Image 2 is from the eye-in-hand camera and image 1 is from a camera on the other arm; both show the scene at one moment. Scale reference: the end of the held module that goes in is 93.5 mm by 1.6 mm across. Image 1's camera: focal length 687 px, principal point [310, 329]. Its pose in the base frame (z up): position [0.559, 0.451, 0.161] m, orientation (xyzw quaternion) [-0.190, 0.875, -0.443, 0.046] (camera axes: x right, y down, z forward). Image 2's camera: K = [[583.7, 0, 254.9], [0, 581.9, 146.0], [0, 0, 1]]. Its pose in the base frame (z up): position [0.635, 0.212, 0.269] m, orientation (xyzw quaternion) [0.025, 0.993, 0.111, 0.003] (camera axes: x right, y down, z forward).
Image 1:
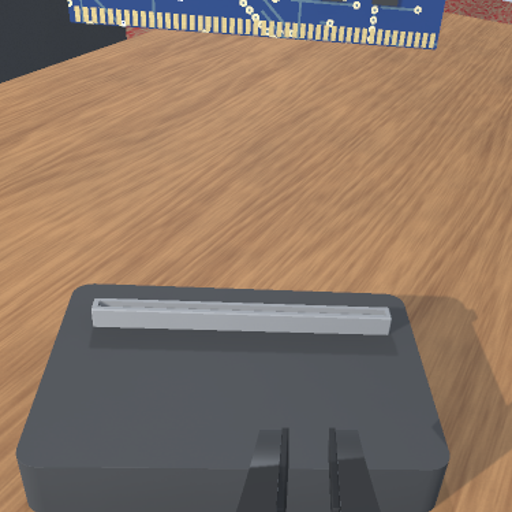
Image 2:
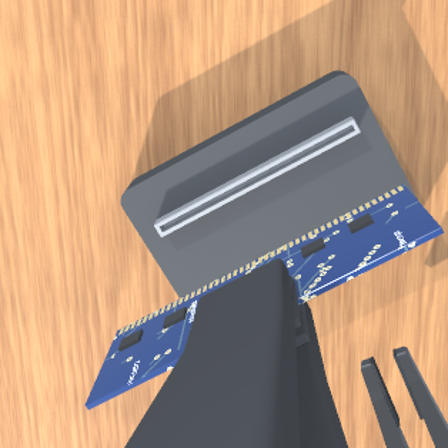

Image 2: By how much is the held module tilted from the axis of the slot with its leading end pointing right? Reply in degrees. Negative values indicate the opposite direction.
0

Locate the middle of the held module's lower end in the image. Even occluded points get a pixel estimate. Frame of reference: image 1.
[258, 35]

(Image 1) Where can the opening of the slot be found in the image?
[245, 308]

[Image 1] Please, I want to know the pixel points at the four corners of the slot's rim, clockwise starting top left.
[102, 300], [381, 309], [382, 315], [101, 306]

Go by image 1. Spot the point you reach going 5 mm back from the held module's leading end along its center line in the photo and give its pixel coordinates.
[259, 15]

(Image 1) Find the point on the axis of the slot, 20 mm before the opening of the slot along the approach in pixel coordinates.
[247, 256]

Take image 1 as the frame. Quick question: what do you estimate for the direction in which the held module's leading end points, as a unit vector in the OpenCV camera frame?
[-0.09, 0.79, 0.60]

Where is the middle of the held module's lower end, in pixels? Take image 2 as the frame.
[257, 261]

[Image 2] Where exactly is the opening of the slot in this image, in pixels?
[255, 179]

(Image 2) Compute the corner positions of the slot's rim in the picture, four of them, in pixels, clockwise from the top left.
[161, 225], [350, 125], [353, 131], [164, 231]

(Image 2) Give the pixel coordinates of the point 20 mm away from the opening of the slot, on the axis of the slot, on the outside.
[255, 193]

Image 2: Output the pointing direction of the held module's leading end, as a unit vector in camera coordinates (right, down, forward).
[0.00, -0.22, 0.98]

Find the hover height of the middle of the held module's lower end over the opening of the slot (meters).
0.0861 m

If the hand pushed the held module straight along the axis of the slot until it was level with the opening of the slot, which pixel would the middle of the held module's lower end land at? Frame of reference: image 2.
[256, 179]

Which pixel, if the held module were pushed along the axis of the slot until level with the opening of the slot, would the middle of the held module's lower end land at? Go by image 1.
[247, 308]
